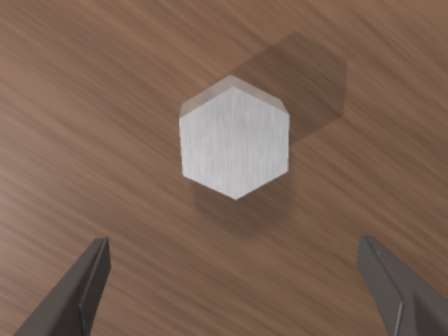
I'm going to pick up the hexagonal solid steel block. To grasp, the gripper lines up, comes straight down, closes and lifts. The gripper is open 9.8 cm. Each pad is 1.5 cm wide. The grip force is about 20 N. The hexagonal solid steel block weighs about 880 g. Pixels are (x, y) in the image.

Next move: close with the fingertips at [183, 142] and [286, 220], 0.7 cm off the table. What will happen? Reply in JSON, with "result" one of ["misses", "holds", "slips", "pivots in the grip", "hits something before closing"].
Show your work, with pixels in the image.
Way in: a finger hits the hexagonal solid steel block at [181, 153].
Answer: {"result": "hits something before closing"}
